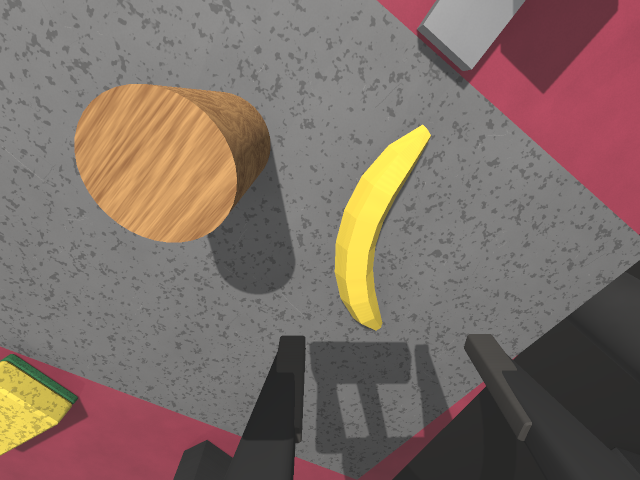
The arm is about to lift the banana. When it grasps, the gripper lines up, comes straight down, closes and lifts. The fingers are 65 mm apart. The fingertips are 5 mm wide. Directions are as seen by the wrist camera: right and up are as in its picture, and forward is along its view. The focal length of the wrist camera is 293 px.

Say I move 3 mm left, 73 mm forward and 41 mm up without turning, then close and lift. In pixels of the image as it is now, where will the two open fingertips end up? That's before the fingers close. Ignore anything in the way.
[305, 241] and [404, 240]

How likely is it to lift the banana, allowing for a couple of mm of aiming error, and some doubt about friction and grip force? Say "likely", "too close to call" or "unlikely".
too close to call

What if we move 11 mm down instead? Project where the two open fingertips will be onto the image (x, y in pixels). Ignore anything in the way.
[305, 369] and [464, 367]

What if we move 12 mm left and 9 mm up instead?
[277, 321] and [436, 320]

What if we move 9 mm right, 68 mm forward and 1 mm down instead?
[324, 306] and [426, 305]

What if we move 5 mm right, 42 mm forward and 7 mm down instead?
[317, 327] and [435, 326]
